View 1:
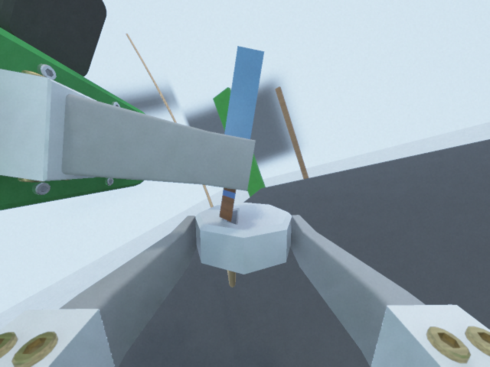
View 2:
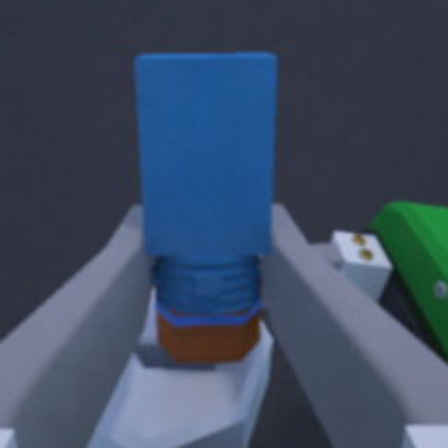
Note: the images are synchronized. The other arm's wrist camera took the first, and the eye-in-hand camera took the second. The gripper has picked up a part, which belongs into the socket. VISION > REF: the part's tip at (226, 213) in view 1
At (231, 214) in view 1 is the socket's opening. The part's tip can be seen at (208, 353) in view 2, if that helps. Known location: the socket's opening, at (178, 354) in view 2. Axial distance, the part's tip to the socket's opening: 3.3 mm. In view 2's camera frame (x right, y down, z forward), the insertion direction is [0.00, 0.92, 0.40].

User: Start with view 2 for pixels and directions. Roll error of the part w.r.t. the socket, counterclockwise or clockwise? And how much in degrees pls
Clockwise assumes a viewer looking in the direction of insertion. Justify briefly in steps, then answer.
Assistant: Across its leading end, its midline runs from (161, 353) to (255, 352)
Matched to the socket, that would run from (161, 352) to (256, 354)
So it's rolled about 2° counterclockwise
Answer: 2° counterclockwise
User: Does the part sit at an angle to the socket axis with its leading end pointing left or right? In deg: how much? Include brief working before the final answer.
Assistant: Leading end at (208, 353)
50 mm back along its center line: (206, 163)
If it were straight, that would be at (209, 180)
The difference has a component of 1.2 px left
At about 4.78 px/mm, that's 1.2 / 4.78 = 0.3 mm
Its tail end leans asin(0.3 / 50) = 0° that way
Answer: 0°
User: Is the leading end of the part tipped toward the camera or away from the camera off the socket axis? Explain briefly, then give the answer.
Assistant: If it were straight, the part would be seen about 37° from end-on
It's seen about 46° from end-on
Its tail end leans 46 - 37 = 9° away from the camera, so its leading end points toward the camera
Answer: toward
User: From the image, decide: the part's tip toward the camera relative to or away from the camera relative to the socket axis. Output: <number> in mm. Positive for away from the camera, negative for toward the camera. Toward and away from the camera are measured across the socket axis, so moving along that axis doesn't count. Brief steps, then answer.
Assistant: View 2: leading end at (208, 353), socket at (178, 354)
View 1: leading end at (226, 213), socket at (231, 214)
Let g be the gap along the axis, d the offset away from view 2's camera, and s the offset to the right in view 2
s ≈ 7.6 mm
In view 2 it looks -0.4 mm out along the axis: 0.6 g + 0.8 d - 0.04 s = -0.4
In view 1 it looks 0.9 mm out along the axis: 0.95 g - 0.3 s = 0.9
Solving: g = 3.3 mm, d = -2.6 mm
Answer: -2.6
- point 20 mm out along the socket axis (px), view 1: (230, 180)
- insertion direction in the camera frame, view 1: [0.00, 0.99, 0.11]
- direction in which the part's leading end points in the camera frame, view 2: [0.01, 0.97, 0.25]
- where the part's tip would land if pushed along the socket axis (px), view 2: (208, 362)
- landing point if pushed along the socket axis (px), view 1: (226, 219)
